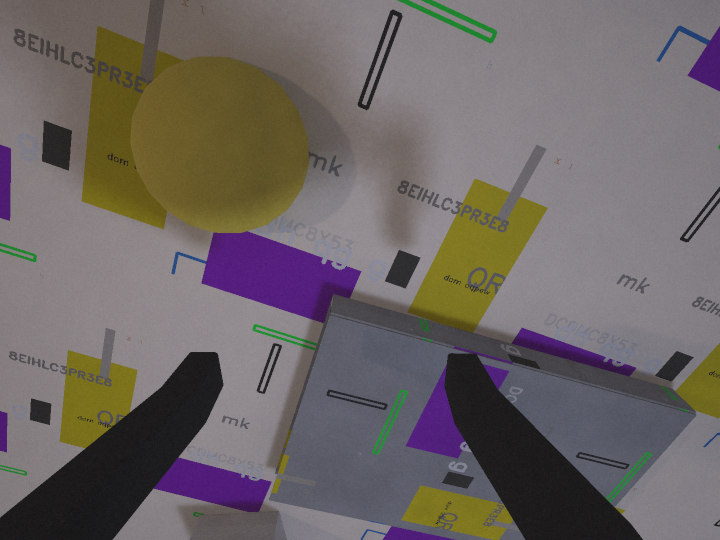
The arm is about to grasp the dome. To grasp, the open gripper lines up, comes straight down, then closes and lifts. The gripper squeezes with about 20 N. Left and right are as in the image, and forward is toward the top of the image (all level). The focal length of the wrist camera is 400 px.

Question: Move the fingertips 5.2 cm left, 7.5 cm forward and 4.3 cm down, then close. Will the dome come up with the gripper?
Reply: No
